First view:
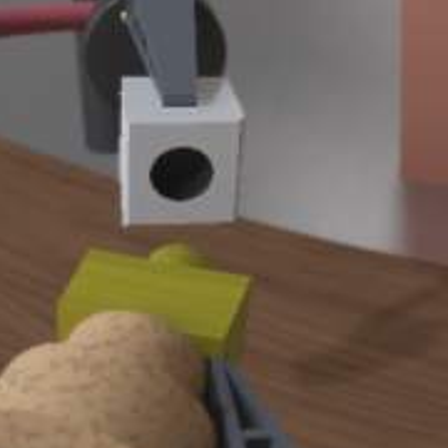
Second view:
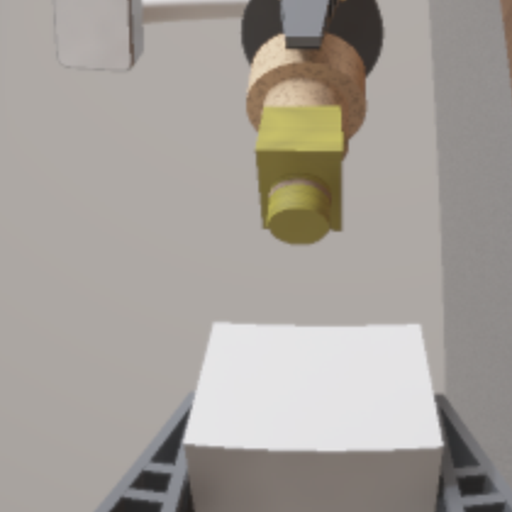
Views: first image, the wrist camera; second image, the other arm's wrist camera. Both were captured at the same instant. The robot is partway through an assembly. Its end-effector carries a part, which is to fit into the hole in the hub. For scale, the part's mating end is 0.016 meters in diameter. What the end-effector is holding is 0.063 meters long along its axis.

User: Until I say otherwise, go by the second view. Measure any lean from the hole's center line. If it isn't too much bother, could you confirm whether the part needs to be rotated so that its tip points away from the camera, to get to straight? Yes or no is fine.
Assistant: No
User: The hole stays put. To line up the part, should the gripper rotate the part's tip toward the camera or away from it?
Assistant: Rotate the tip 21° toward the camera.
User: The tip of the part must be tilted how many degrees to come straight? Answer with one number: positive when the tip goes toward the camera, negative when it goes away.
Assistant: +21°
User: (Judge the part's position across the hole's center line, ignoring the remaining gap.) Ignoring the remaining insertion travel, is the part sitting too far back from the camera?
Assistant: No.
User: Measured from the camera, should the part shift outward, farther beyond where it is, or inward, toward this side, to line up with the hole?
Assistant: Outward
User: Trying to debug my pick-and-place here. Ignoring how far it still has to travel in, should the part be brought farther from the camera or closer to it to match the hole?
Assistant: Farther
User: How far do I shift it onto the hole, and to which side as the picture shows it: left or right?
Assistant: 5.7 mm to the right
